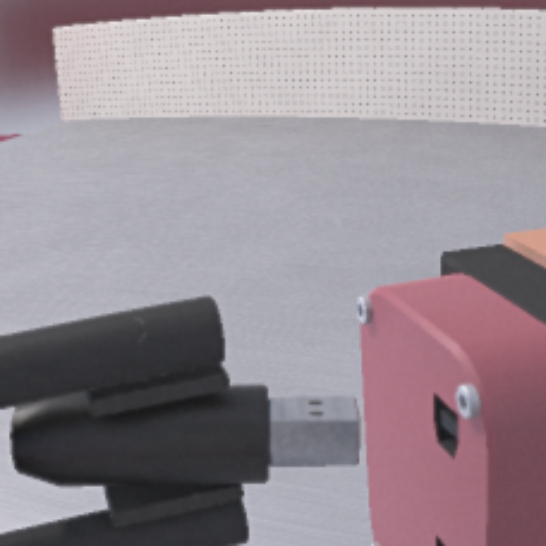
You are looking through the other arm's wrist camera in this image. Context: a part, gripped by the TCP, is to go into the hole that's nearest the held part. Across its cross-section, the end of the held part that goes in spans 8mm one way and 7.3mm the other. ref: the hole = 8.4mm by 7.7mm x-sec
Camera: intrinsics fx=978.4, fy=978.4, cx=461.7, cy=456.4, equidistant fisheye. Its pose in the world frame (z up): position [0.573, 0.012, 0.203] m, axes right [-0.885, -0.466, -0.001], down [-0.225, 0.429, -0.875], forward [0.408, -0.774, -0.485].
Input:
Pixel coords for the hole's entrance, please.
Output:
(445, 427)

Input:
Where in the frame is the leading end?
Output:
(357, 432)

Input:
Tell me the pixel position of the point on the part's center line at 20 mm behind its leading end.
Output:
(210, 434)

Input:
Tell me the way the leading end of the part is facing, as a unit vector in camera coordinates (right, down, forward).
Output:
[0.98, -0.02, 0.19]

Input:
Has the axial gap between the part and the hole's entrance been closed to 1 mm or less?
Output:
no

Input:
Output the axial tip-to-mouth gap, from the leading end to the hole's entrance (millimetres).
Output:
13.7 mm

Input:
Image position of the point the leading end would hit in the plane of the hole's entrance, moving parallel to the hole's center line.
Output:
(449, 412)

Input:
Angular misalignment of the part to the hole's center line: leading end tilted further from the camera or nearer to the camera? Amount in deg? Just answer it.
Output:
nearer, 12°

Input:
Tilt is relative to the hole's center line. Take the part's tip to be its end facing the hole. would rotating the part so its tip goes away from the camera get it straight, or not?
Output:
yes

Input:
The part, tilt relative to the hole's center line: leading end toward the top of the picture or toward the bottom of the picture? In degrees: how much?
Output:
down, 11°

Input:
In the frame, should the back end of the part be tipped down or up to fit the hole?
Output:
down

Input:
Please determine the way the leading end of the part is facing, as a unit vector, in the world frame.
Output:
[-0.79, -0.61, -0.08]

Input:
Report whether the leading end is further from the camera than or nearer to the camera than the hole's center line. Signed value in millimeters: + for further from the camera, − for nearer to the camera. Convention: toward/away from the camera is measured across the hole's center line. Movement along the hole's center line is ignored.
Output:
-2.5

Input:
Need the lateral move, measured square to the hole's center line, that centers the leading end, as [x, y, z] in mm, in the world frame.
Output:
[1.0, -0.8, -2.9]

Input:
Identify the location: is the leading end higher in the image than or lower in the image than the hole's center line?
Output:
higher

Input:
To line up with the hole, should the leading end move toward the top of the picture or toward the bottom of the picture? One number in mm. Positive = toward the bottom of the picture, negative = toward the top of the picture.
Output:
1.9

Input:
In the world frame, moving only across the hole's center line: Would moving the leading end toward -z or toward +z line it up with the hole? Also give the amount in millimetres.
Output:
-z, 2.9 mm

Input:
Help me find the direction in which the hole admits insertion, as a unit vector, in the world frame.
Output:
[-0.59, -0.80, 0.00]
